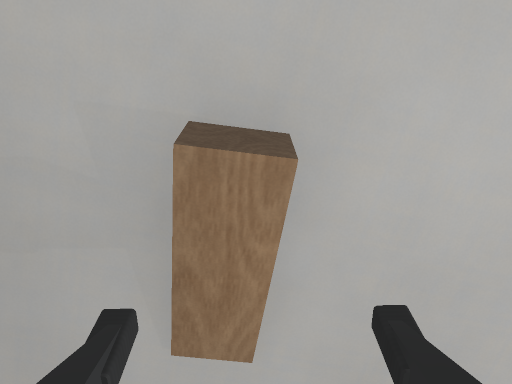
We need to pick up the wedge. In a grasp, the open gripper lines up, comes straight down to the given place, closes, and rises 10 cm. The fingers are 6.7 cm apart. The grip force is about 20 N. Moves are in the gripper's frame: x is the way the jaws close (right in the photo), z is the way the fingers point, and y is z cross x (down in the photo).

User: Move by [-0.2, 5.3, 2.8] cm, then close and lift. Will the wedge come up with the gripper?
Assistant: No
